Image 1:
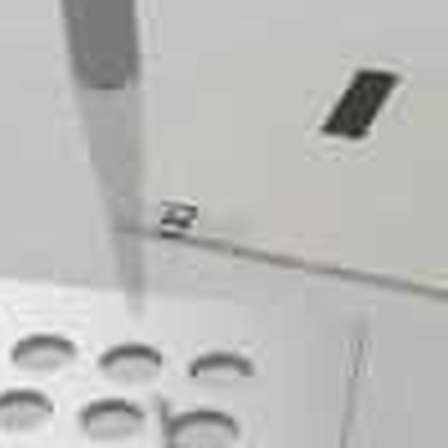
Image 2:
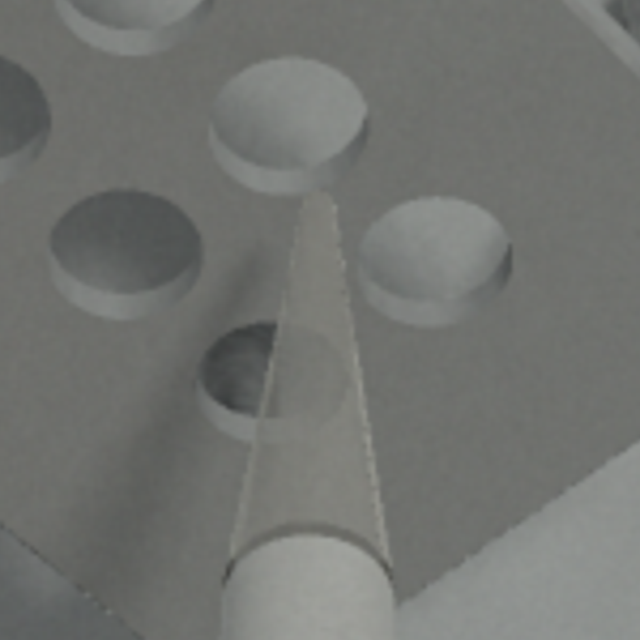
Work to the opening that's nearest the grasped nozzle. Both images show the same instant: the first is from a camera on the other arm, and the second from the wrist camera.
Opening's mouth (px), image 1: (131, 362)
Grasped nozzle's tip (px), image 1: (136, 312)
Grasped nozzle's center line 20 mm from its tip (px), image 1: (118, 164)
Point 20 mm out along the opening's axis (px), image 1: (121, 222)
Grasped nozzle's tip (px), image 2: (318, 203)
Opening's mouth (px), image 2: (288, 127)
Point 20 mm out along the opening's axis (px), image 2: (299, 364)
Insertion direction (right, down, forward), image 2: [0.01, -0.71, 0.71]
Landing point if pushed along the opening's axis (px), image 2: (313, 125)
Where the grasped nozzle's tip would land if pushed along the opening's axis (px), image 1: (139, 358)
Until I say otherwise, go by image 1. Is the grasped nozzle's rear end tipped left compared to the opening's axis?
Yes
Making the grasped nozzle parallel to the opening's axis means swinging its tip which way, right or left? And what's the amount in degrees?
3 degrees left
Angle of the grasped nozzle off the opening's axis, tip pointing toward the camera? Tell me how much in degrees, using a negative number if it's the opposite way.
-1
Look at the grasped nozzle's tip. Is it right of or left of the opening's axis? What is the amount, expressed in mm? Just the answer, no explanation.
1.0 mm right
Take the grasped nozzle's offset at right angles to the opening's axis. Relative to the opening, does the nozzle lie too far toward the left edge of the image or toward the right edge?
It lies too far toward the right edge.
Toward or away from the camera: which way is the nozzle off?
Away from the camera
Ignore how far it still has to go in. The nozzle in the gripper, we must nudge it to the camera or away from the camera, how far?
To the camera, 0.8 mm.
